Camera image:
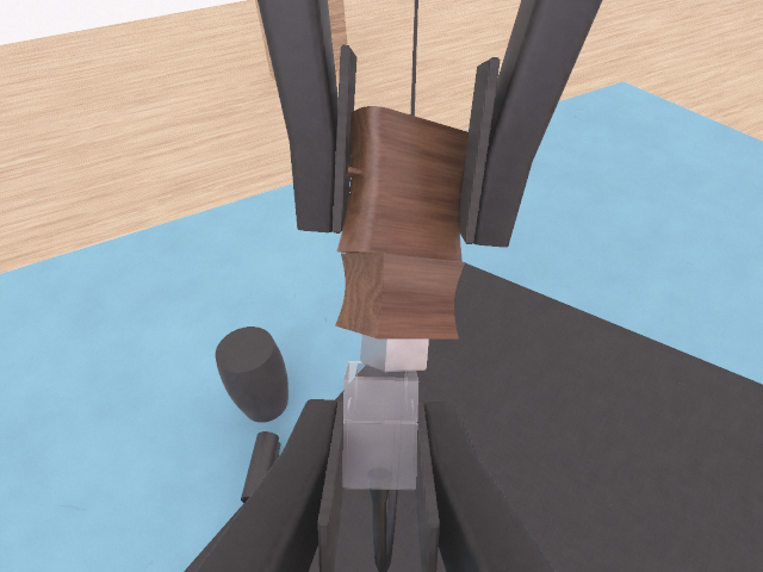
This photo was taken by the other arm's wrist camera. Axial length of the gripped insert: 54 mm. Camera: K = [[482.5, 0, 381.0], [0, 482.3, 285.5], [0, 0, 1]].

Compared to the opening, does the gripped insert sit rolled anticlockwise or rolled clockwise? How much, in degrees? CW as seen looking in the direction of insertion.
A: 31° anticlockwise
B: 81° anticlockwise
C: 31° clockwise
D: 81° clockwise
A
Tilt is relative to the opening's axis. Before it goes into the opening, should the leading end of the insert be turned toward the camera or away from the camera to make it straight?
away
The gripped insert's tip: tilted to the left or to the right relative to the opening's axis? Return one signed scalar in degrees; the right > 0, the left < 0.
-4
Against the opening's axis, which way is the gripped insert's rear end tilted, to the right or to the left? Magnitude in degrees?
right, 4°
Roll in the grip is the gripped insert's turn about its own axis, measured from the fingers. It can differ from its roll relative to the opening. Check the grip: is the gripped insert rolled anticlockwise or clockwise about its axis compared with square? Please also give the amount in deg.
anticlockwise, 31°
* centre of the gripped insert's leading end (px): (392, 366)
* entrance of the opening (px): (381, 370)
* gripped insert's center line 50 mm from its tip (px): (410, 143)
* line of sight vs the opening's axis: 75°
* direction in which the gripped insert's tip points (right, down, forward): [-0.08, 1.00, 0.02]
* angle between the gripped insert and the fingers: 19°
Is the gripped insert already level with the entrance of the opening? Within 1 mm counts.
yes
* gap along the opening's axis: 0.8 mm
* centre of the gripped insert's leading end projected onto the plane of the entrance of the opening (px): (392, 369)
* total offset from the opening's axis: 2.5 mm
